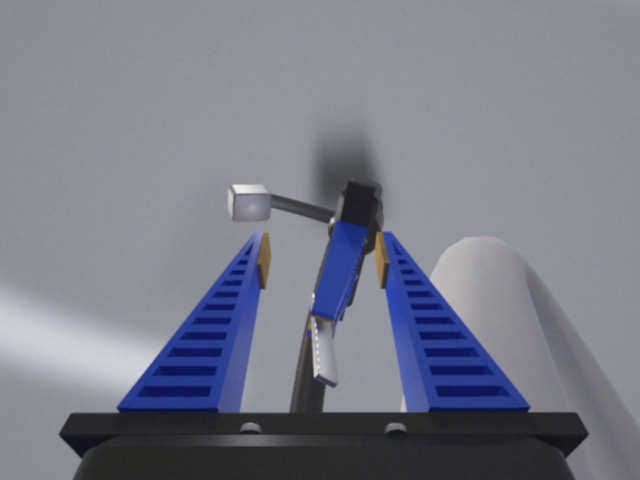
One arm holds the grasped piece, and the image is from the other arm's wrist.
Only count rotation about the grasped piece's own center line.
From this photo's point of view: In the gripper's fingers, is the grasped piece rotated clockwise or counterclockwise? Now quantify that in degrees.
clockwise, 27 deg
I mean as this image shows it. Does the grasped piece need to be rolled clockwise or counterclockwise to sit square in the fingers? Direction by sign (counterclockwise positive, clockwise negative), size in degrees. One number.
+27
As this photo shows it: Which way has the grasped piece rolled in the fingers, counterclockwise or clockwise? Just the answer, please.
clockwise
